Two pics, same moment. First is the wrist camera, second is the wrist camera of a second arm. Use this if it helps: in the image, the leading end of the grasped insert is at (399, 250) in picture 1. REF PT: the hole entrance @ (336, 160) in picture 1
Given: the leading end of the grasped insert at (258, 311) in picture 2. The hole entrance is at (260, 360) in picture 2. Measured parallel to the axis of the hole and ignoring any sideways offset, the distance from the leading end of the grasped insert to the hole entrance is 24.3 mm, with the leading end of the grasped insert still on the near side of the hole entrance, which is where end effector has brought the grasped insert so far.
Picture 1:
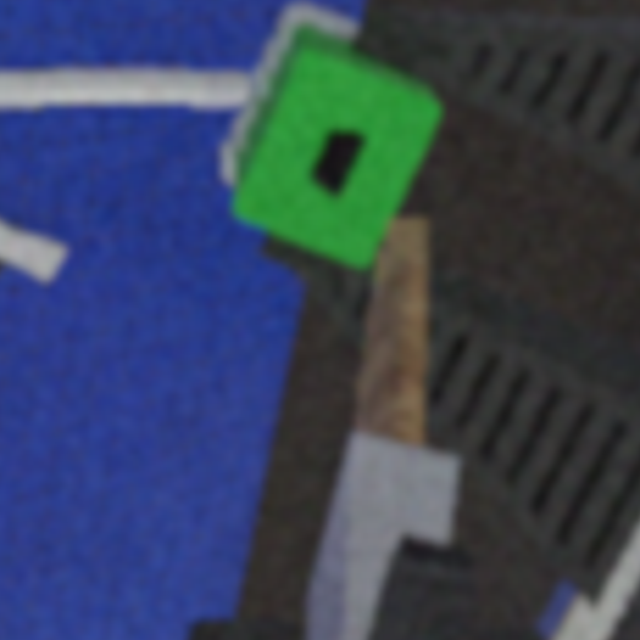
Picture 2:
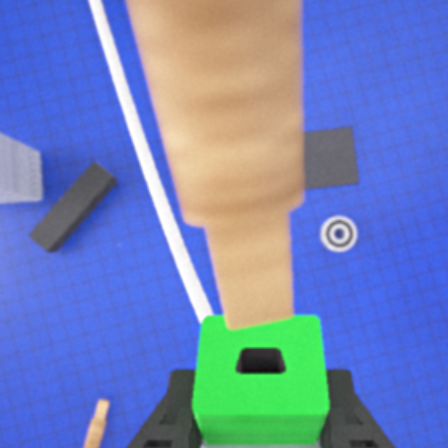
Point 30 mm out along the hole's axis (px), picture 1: (357, 247)
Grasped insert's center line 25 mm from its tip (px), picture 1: (393, 358)
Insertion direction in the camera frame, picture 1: [-0.07, -0.27, 0.96]
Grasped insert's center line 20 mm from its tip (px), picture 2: (239, 166)
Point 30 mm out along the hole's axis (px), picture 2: (260, 246)
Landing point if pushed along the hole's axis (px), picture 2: (259, 391)
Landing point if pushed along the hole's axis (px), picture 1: (376, 180)
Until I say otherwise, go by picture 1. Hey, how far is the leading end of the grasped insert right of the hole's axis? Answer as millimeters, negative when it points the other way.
+3.9
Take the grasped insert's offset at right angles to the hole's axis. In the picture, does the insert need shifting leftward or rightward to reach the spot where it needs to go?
It needs shifting leftward.
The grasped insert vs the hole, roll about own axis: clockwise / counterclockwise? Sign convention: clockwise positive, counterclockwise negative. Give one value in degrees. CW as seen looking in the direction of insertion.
-11
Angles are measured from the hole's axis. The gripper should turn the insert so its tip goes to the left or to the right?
So the tip goes to the left.
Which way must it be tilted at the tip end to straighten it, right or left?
left
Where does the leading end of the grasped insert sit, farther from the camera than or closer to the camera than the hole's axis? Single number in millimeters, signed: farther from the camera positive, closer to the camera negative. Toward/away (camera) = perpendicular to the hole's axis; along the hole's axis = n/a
+3.6
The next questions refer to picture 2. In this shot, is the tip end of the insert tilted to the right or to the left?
It's tilted to the right.
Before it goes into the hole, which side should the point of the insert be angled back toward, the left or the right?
It should be angled back toward the left.
